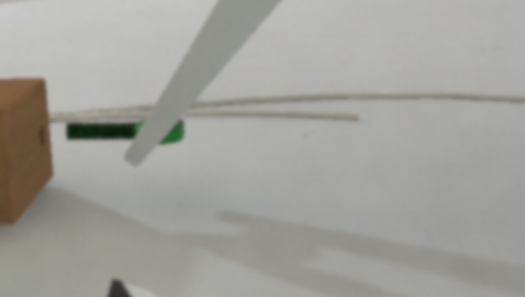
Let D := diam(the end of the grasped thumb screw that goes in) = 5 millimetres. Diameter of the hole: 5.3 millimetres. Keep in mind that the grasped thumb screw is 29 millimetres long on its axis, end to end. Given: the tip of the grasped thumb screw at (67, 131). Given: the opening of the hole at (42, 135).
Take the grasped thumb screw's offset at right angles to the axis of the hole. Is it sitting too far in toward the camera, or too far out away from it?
Too far in toward the camera
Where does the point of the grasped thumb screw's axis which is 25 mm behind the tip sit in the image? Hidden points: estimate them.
(168, 130)
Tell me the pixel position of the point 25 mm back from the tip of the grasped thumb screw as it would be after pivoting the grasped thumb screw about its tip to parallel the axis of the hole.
(167, 131)
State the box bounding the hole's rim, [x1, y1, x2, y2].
[39, 126, 44, 145]
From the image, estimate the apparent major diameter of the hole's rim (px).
20 px
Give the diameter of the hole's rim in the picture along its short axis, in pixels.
5 px
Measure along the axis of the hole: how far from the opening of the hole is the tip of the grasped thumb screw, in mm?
7.6 mm
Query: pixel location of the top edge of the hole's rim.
(41, 126)
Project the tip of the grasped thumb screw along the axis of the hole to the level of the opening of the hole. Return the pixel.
(38, 131)
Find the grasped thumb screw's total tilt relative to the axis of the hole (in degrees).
2 degrees
